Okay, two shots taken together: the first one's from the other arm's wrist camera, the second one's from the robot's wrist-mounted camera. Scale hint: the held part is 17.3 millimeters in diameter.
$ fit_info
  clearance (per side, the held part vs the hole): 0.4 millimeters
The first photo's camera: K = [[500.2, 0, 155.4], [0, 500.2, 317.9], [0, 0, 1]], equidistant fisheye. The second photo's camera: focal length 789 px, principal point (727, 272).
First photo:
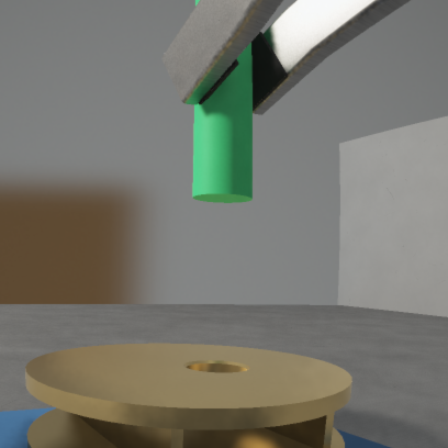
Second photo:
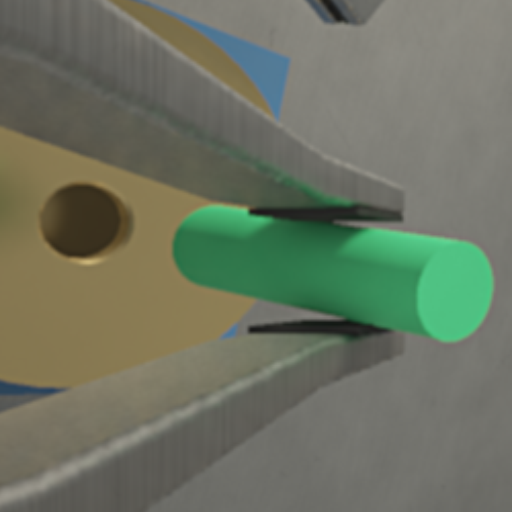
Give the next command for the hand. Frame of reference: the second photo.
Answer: It's lined up and straight, so push it straight in.
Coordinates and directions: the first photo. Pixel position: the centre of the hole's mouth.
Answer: (216, 366)
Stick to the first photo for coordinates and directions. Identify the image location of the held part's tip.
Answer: (222, 198)
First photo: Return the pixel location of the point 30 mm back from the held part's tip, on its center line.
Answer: (223, 101)
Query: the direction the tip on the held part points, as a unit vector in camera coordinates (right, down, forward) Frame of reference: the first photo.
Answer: [-0.03, 1.00, 0.09]
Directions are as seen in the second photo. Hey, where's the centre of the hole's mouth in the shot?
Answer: (88, 222)
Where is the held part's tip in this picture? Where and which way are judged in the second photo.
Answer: (216, 247)
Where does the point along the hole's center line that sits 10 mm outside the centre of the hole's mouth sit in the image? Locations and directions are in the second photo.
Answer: (111, 227)
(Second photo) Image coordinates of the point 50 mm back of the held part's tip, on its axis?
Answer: (385, 278)
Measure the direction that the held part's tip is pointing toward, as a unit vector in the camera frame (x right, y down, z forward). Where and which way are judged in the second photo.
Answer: [-0.89, -0.13, 0.43]
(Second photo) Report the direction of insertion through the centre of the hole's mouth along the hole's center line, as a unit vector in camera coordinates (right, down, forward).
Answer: [-0.89, -0.13, 0.43]
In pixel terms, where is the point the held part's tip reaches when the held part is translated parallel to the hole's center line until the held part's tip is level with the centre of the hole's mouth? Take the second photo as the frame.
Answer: (88, 223)
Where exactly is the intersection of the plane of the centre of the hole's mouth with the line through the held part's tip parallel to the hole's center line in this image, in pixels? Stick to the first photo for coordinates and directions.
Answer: (217, 366)
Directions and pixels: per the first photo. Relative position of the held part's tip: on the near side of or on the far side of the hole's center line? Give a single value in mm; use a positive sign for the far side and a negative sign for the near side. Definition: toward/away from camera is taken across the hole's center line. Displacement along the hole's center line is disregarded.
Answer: +0.1
